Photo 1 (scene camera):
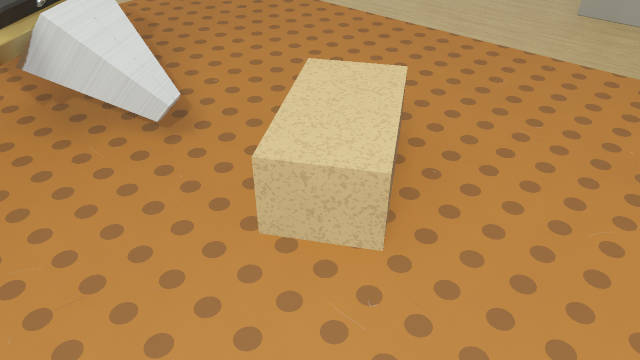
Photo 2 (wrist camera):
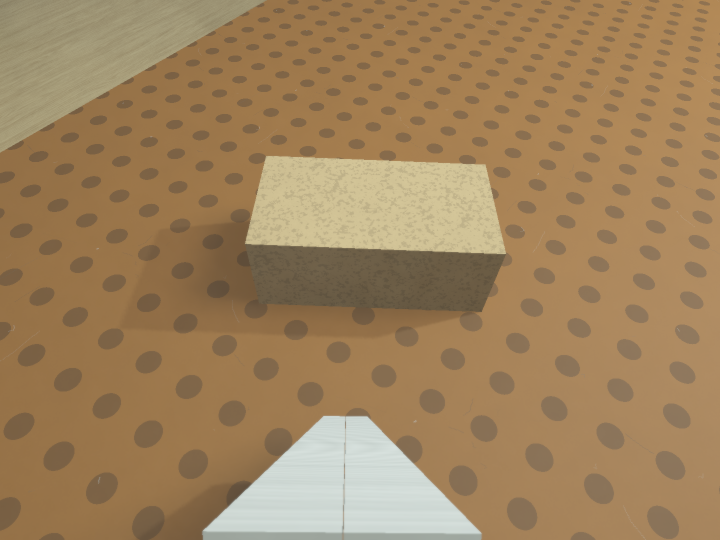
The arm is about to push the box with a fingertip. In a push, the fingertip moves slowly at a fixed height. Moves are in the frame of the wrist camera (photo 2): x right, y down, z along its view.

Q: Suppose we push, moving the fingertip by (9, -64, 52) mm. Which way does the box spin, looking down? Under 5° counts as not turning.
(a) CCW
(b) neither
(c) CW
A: b

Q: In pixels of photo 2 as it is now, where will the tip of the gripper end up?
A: (369, 246)

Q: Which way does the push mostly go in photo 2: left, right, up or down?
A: up

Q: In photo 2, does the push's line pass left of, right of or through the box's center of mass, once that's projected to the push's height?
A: Through it

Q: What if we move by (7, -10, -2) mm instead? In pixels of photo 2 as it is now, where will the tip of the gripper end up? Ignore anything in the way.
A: (368, 403)

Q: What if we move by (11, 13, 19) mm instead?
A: (375, 451)

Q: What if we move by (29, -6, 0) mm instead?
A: (433, 414)

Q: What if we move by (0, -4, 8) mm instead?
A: (346, 414)

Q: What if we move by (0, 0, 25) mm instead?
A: (347, 411)

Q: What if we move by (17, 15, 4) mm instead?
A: (397, 473)
